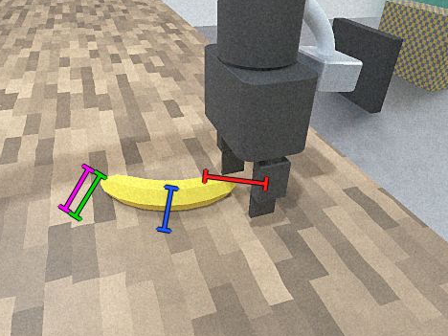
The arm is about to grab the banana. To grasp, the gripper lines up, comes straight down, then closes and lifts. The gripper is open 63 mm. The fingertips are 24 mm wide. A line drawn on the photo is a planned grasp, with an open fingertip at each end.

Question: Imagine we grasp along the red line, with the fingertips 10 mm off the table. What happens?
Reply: It slips out as the fingers close.
